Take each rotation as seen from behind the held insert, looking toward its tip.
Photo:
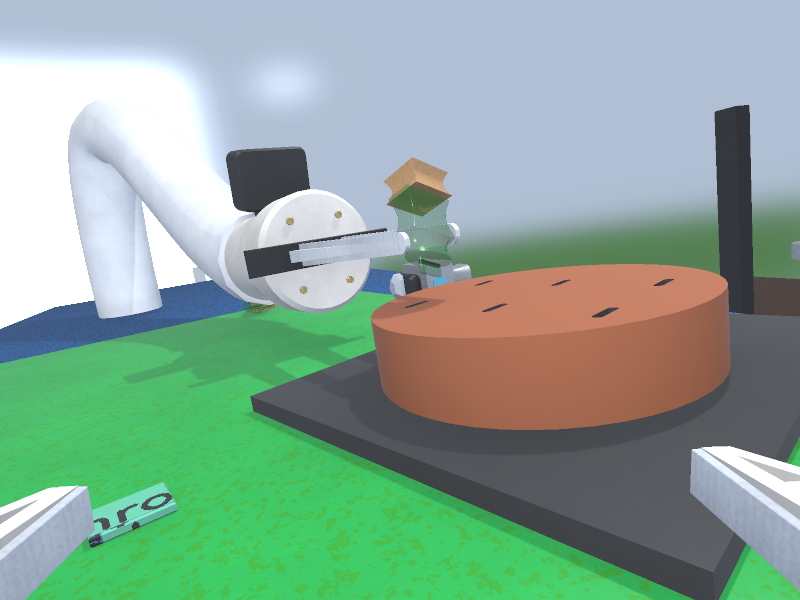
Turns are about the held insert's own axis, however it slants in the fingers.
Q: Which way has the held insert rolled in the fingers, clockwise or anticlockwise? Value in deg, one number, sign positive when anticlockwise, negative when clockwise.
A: 13
